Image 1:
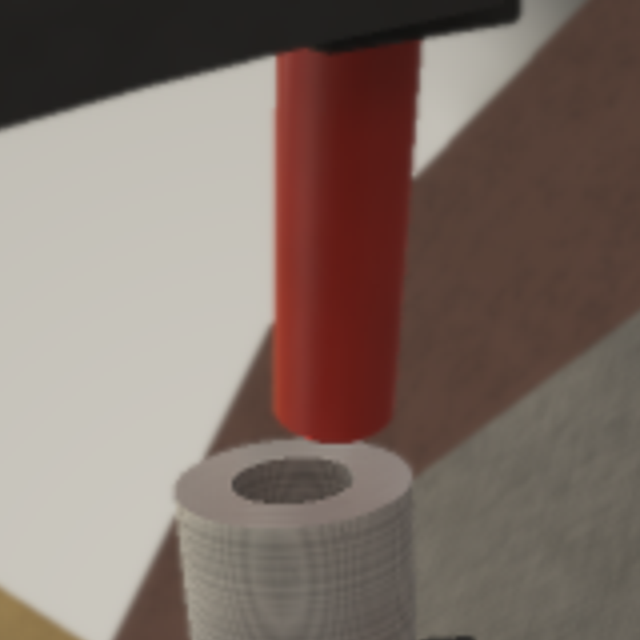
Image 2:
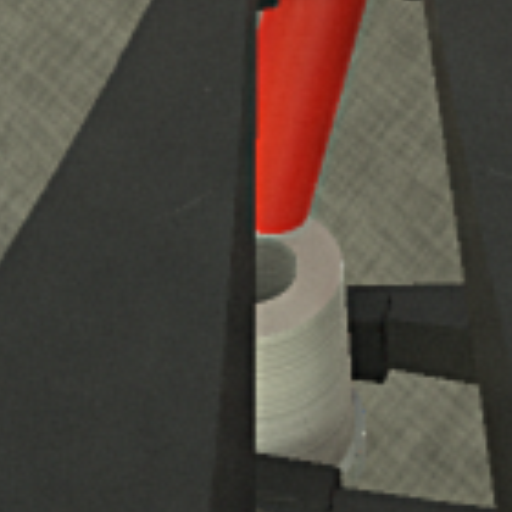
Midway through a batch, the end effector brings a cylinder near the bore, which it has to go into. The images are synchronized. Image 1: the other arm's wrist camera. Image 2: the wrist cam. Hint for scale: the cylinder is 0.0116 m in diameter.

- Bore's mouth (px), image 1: [292, 480]
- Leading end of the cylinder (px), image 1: [333, 414]
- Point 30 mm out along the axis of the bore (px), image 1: [269, 160]
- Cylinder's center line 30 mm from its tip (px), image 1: [346, 101]
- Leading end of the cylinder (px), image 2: [263, 207]
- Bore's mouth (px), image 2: [251, 269]
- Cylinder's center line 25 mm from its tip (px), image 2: [303, 49]
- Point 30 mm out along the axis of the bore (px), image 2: [227, 79]
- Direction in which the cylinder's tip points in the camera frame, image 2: [-0.23, 0.86, 0.47]
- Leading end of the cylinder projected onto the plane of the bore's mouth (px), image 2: [268, 247]
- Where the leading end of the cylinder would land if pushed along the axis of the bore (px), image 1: [337, 480]

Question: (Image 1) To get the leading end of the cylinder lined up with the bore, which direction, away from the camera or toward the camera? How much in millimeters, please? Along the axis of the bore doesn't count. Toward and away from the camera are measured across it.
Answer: Away, 1 mm

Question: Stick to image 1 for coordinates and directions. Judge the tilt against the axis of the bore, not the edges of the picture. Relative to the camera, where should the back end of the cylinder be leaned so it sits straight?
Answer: Away from the camera

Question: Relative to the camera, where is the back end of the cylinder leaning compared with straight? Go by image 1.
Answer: Toward the camera

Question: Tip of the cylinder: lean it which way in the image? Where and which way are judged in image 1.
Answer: Right

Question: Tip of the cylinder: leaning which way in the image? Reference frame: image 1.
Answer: Left

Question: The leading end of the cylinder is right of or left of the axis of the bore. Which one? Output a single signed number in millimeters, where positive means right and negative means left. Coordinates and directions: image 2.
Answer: 3

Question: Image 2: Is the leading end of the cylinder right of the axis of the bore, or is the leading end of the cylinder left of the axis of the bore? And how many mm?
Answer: Right, 3 mm
